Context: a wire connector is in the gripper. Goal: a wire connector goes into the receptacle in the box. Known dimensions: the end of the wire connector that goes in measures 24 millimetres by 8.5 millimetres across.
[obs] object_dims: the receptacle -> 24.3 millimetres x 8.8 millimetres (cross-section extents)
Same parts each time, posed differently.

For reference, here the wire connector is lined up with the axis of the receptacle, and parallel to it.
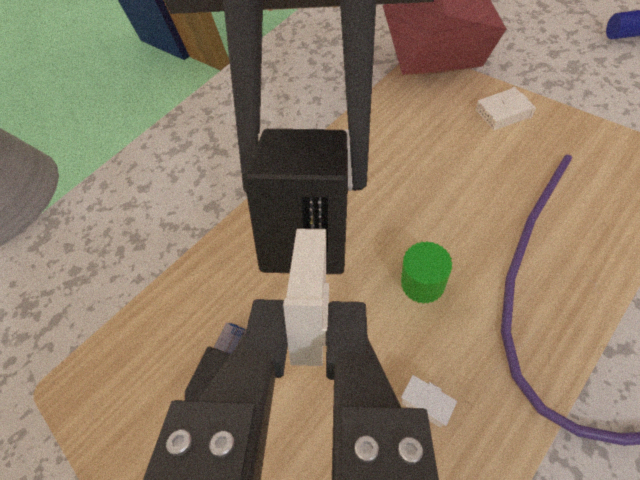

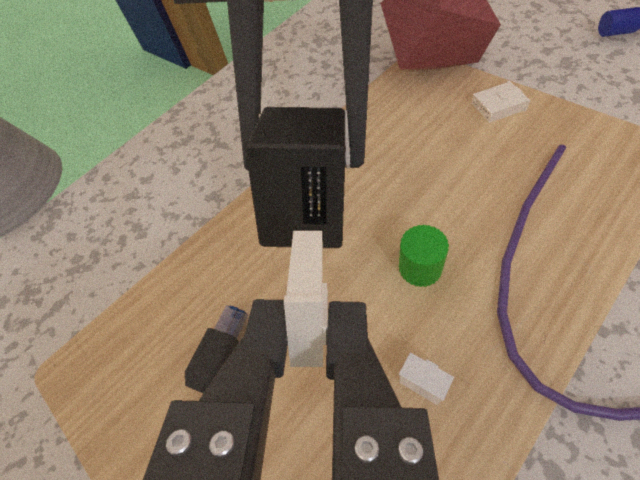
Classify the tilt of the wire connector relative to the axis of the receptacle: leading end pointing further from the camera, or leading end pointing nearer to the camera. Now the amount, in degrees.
further, 2 degrees

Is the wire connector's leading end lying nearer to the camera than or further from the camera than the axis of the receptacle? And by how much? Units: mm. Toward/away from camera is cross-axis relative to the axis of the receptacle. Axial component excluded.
further, 7.3 mm

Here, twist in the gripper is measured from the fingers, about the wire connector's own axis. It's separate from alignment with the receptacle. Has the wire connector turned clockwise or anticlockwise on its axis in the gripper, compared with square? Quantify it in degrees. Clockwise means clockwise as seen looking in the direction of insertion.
0 degrees

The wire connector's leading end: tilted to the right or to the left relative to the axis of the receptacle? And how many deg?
left, 2 degrees

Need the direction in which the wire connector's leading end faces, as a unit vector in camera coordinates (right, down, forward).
[-0.01, -0.60, 0.80]
